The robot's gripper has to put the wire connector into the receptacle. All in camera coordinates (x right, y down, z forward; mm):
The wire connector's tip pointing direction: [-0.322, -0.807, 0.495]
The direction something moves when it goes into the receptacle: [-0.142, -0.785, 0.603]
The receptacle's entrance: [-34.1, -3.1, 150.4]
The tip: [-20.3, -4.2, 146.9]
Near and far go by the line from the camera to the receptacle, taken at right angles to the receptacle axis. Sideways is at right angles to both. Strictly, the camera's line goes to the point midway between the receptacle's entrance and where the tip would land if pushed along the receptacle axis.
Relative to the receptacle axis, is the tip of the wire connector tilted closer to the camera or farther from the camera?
Closer

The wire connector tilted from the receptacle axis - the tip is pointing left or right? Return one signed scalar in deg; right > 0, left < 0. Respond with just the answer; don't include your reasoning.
-11

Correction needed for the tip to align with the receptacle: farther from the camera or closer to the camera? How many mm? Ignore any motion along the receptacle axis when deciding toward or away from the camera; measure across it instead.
5.0 mm farther

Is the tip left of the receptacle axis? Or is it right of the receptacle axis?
Right
